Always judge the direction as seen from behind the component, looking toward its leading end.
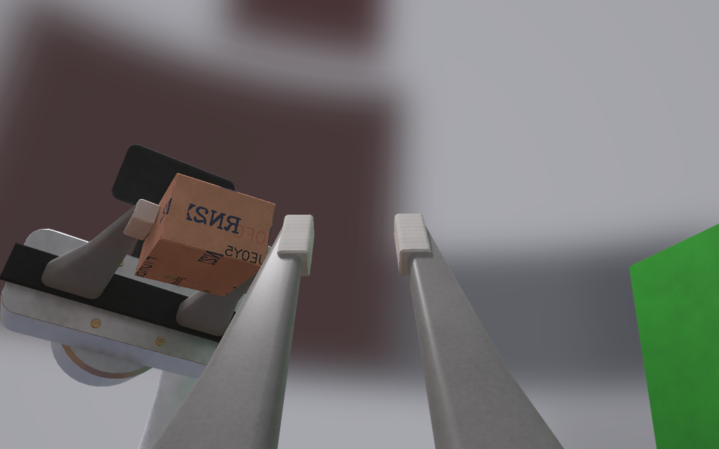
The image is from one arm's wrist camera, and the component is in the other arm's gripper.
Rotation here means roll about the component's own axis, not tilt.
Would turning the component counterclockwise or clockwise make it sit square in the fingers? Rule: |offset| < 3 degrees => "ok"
Counterclockwise
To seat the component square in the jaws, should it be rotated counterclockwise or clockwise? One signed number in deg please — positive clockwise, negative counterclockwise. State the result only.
-4
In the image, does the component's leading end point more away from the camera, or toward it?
Toward
